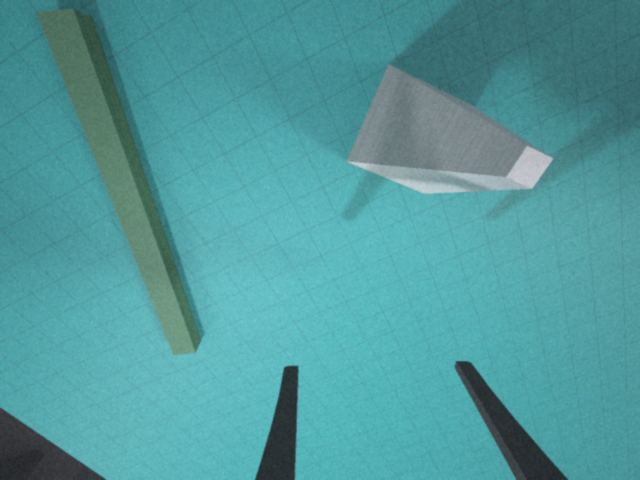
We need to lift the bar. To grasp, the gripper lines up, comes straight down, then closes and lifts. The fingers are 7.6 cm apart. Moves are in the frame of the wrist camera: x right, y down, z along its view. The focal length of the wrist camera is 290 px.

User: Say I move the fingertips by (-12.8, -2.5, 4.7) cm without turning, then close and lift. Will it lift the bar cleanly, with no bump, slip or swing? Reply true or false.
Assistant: false

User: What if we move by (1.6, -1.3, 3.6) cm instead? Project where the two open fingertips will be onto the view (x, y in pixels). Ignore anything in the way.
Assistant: (330, 321) and (454, 318)

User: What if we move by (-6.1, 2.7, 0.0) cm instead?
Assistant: (170, 425) and (329, 419)

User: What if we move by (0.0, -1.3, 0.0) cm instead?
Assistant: (298, 340) and (455, 337)

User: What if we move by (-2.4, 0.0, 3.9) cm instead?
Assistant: (264, 340) and (387, 337)

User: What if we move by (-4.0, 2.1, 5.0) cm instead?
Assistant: (242, 367) and (359, 364)

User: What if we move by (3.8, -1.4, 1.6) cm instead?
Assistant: (372, 328) and (511, 325)
